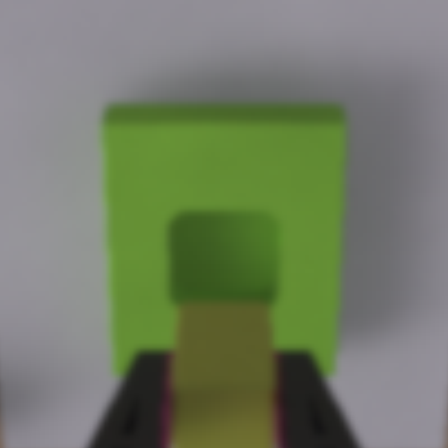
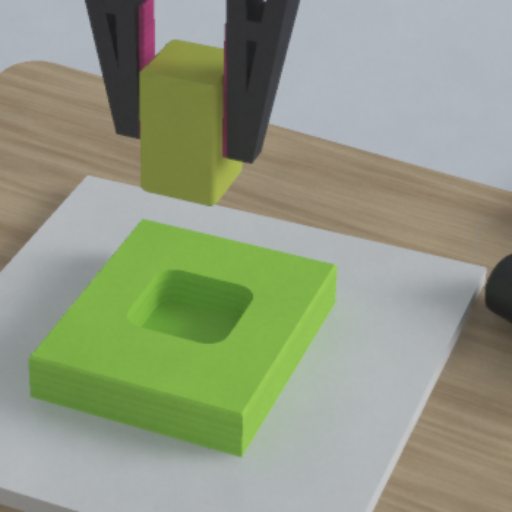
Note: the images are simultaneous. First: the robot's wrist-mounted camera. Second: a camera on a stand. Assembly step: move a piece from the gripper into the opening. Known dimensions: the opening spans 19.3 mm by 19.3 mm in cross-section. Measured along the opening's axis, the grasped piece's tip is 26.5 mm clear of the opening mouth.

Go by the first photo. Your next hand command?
It's lined up and straight, so guide it straight in.
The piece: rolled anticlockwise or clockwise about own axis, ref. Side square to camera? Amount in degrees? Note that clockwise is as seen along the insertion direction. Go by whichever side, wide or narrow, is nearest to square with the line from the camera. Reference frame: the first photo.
0.0 degrees
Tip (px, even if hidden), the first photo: (223, 341)
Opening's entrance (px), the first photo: (223, 261)
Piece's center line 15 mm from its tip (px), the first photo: (223, 396)
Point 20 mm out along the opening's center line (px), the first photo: (223, 320)
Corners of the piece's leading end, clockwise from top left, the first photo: (181, 305), (266, 305), (265, 377), (182, 377)
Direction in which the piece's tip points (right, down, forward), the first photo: [0.00, -0.46, 0.89]
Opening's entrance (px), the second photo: (190, 305)
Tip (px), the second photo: (191, 180)
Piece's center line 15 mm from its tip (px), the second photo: (192, 105)
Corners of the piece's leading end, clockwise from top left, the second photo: (172, 155), (239, 170), (212, 207), (143, 191)
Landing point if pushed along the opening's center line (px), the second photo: (190, 305)
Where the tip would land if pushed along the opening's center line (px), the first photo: (223, 261)
